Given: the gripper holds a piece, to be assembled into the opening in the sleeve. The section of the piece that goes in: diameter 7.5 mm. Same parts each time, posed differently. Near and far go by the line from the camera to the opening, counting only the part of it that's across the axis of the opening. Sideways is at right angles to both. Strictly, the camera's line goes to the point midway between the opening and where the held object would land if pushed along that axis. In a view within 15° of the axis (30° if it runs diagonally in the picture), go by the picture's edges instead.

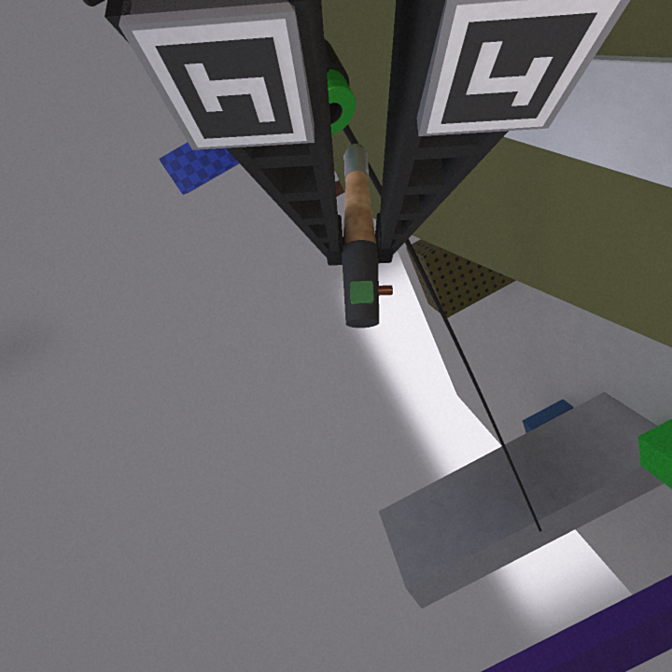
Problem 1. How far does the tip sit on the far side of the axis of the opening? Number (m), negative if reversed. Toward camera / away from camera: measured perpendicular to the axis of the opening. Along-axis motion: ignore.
-0.0045
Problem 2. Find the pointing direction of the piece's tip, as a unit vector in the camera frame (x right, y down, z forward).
[-0.02, -0.97, 0.25]
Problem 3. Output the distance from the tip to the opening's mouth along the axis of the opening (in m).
0.0215 m

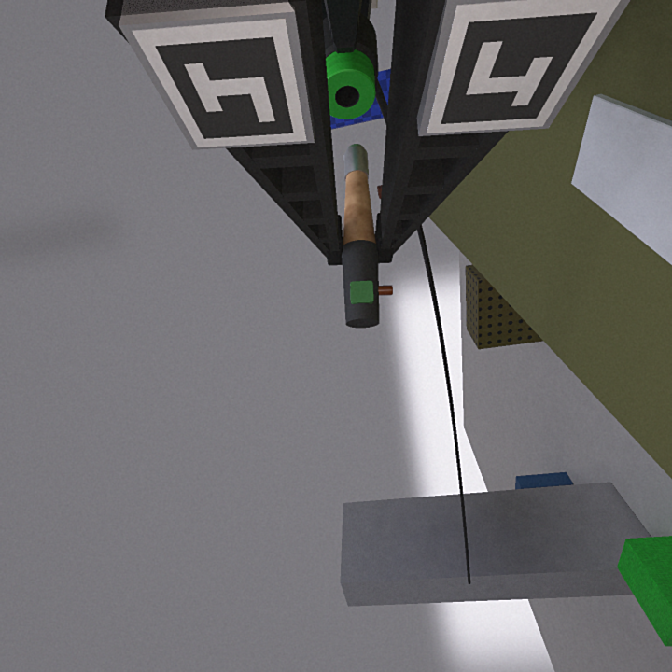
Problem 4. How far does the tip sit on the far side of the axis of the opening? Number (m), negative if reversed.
-0.0002
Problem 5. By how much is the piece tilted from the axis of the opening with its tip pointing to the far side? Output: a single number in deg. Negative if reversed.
0
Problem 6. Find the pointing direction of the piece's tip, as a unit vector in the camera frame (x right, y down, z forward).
[-0.02, -0.97, 0.25]
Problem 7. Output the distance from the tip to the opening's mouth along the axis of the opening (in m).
0.0214 m

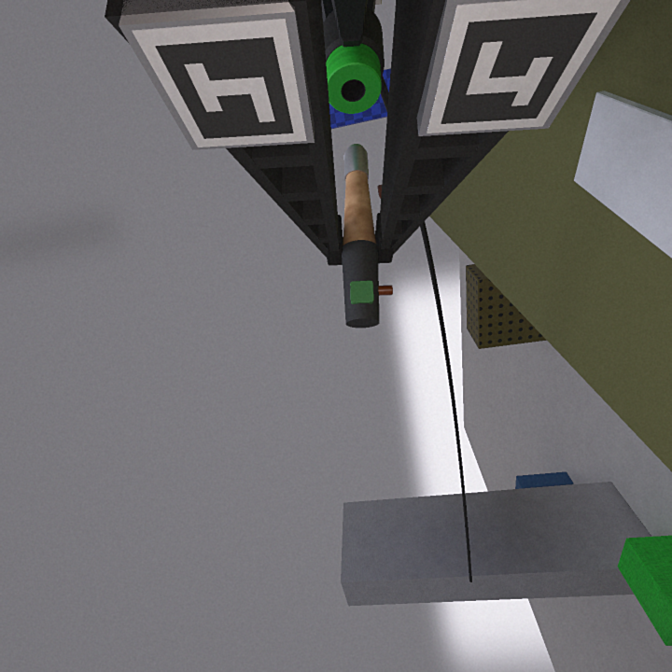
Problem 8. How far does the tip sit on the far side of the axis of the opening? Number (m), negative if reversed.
0.0000
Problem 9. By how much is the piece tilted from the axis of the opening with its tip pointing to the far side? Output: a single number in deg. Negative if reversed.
0
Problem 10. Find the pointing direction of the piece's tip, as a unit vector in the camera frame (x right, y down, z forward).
[-0.02, -0.97, 0.25]
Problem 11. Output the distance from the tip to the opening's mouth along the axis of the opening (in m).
0.0235 m

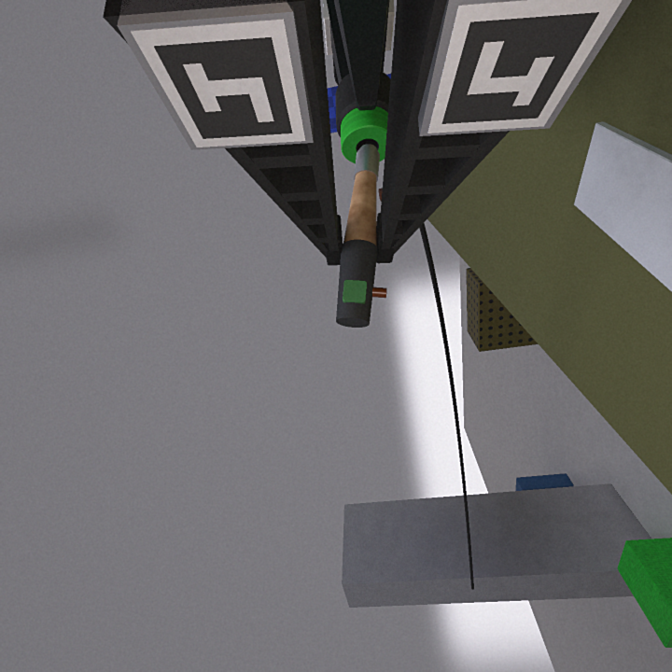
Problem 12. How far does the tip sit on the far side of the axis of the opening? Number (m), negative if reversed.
-0.0115
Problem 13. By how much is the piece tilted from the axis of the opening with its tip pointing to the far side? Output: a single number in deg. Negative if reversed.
1
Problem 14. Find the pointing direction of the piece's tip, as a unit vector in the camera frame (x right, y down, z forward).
[0.10, -0.96, 0.25]
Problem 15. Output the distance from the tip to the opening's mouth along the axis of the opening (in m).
0.0114 m

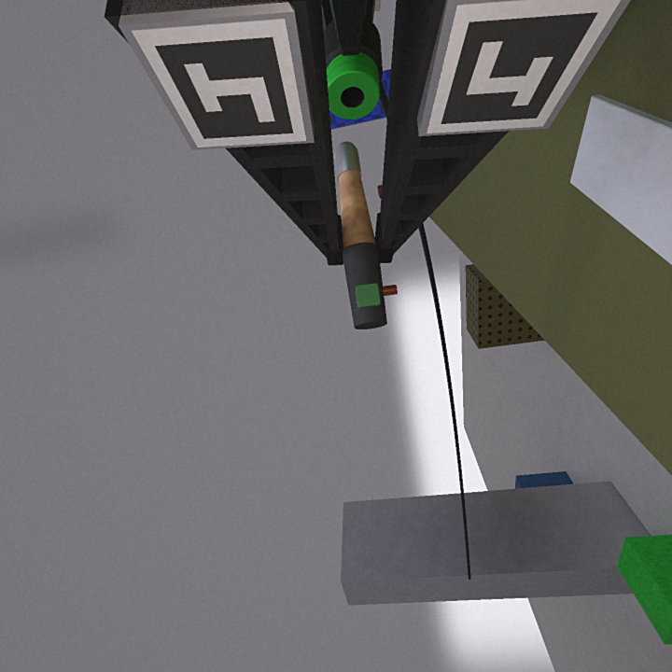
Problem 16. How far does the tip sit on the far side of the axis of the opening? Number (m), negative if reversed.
-0.0060
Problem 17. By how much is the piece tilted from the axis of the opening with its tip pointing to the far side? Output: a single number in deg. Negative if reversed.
-4
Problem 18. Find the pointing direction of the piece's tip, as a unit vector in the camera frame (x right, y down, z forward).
[-0.12, -0.97, 0.19]
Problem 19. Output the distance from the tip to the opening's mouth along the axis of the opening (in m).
0.0257 m

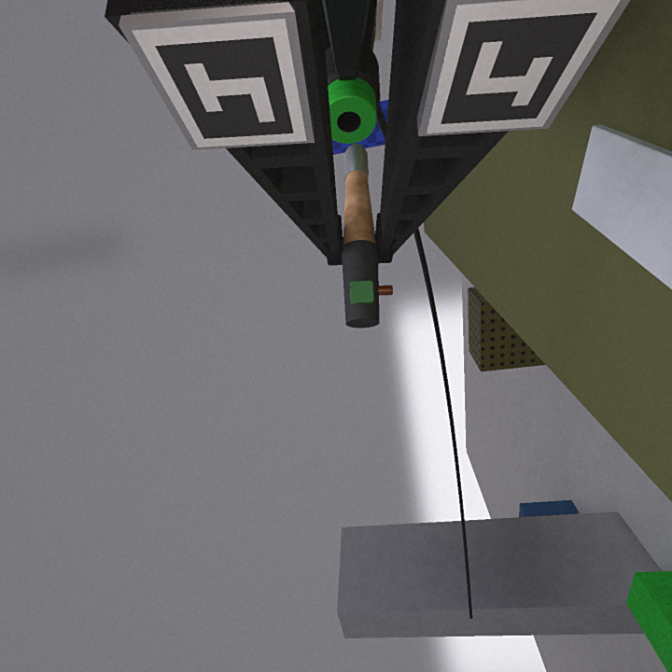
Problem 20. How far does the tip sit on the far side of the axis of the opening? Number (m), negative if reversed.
-0.0033
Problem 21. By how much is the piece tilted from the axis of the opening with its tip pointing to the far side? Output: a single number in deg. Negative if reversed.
-3
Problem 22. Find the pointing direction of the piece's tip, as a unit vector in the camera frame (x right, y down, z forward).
[-0.02, -0.97, 0.25]
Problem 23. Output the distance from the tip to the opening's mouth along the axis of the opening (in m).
0.0152 m

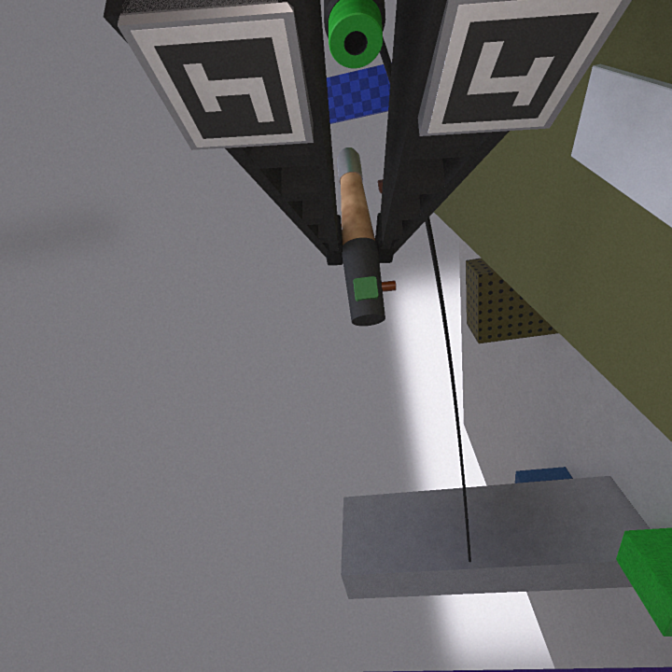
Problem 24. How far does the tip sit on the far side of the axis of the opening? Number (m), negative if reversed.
0.0014
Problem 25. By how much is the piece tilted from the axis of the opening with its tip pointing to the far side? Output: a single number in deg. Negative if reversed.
3
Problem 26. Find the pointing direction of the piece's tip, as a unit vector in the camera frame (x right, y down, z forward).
[-0.09, -0.95, 0.30]
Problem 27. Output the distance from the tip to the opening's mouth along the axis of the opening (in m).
0.0439 m

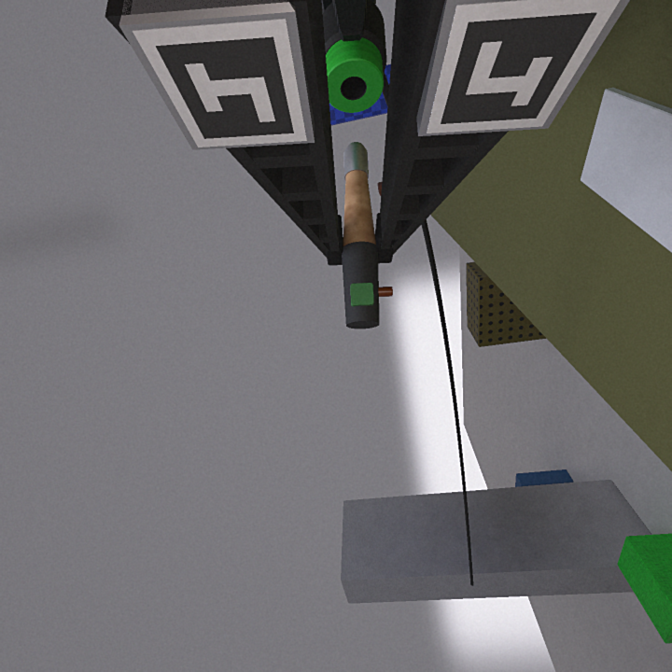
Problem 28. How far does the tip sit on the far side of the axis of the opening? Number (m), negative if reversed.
0.0047
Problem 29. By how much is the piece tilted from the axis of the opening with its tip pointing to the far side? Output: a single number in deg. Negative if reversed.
-2
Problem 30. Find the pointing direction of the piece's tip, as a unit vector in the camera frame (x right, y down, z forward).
[-0.02, -0.98, 0.21]
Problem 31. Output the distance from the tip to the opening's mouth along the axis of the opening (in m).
0.0180 m
